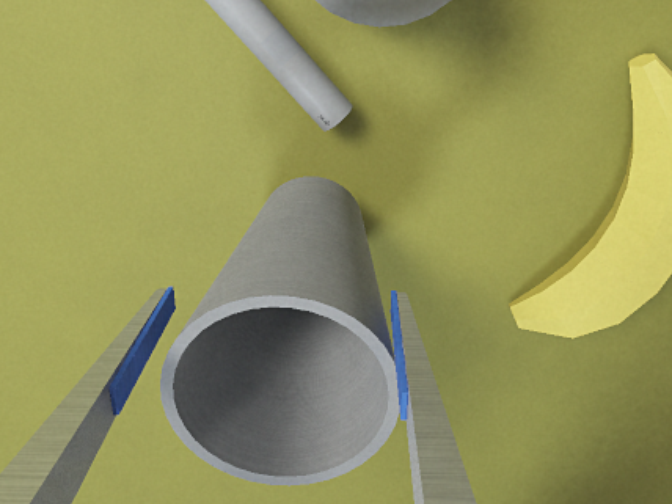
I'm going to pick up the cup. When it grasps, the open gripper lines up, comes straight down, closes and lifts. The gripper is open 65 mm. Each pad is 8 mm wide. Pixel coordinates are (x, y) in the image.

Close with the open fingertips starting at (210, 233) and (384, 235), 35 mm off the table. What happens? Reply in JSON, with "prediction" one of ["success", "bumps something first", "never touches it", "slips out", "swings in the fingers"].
{"prediction": "success"}
